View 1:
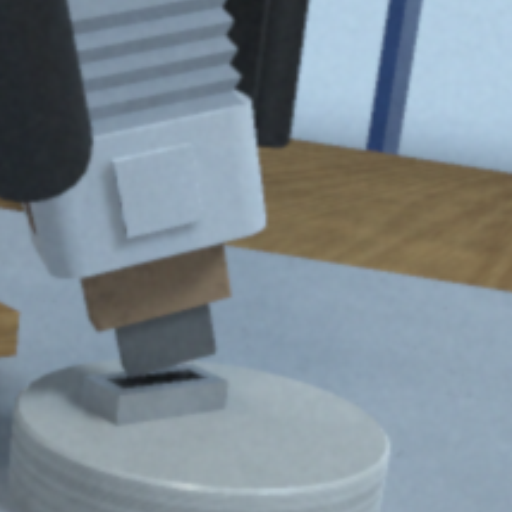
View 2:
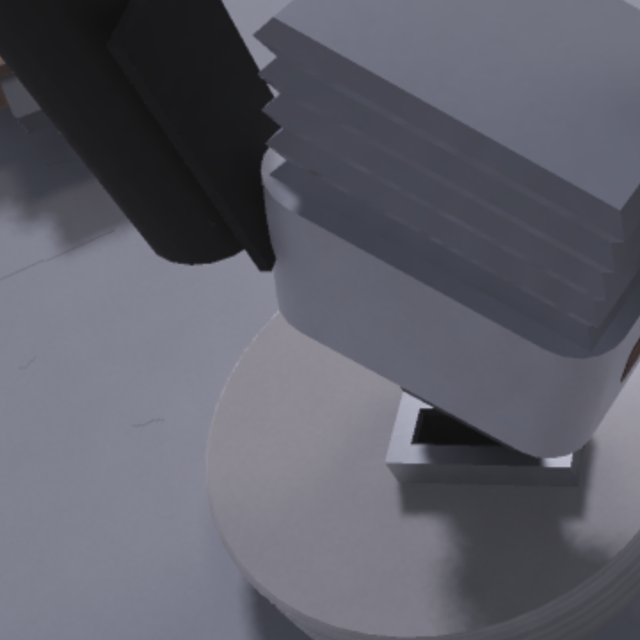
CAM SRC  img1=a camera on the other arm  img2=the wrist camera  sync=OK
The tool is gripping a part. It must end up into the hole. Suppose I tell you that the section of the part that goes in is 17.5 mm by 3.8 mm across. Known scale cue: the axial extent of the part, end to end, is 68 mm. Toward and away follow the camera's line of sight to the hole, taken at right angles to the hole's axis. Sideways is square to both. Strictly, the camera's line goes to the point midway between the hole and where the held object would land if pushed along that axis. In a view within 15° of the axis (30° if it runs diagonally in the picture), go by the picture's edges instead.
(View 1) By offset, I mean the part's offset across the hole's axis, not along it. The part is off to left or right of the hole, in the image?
Right
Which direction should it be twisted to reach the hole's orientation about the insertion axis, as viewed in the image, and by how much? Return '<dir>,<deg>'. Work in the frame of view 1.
counterclockwise,21
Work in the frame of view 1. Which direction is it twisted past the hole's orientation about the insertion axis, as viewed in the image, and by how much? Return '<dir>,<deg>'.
clockwise,21
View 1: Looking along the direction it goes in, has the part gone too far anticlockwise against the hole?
No
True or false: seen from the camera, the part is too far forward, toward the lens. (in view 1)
False
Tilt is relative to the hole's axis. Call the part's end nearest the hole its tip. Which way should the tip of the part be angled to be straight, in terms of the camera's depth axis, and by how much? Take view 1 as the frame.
Toward the camera, 12°
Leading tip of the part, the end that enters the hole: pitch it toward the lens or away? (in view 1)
Toward the lens
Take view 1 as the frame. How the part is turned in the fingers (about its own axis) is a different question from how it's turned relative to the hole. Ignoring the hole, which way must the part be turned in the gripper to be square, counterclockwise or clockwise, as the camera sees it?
It must be turned counterclockwise in the gripper.
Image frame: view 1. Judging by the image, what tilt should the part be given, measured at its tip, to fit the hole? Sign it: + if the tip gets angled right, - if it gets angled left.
-15°
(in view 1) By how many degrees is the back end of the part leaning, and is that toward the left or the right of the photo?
15°, toward the left.
